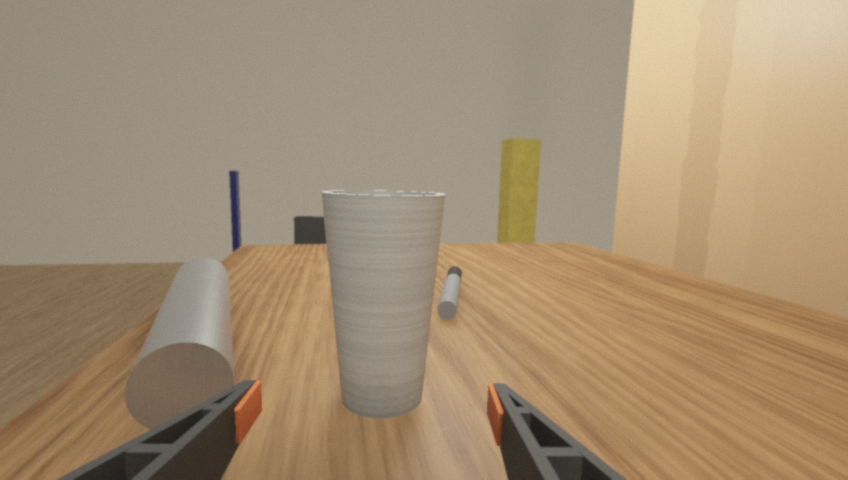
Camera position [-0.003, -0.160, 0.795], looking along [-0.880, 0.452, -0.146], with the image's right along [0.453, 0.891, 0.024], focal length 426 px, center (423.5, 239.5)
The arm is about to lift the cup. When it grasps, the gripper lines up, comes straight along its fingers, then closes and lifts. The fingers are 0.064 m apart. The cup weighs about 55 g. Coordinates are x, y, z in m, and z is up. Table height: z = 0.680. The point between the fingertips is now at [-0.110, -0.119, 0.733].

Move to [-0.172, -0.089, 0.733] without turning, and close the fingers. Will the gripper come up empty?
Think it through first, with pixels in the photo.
Open fingertips: [318, 316] and [462, 318]
Their height above the table: 0.053 m
Way in: clear.
Between the pads: nothing. They close 0.002 m short of it.
Answer: Yes.

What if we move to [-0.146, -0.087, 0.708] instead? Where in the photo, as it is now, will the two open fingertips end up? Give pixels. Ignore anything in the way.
[338, 393] and [497, 395]

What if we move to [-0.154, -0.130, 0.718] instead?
[219, 384] and [393, 387]
